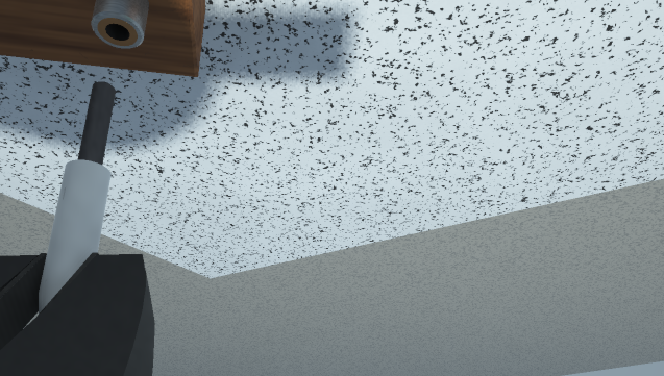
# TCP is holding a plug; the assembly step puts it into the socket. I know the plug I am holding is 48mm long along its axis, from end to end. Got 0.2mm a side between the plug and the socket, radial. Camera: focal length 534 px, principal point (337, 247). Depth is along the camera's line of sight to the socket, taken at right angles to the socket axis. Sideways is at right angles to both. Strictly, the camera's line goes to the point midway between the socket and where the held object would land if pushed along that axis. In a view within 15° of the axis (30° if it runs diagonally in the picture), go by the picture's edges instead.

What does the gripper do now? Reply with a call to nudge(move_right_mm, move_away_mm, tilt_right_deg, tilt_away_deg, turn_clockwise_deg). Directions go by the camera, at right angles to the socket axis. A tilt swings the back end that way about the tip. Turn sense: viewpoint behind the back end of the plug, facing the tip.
nudge(0.5, 0.5, 0, 0, 0)

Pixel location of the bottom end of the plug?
(104, 86)

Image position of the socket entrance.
(117, 32)

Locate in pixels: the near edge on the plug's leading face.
(105, 82)

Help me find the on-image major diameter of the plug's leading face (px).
17

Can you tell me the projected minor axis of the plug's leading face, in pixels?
9

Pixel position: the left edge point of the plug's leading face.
(96, 84)

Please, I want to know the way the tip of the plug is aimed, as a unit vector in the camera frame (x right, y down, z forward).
[-0.01, -0.93, 0.38]

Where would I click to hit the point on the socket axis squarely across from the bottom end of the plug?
(107, 88)

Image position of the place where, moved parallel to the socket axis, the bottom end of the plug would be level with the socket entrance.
(115, 29)
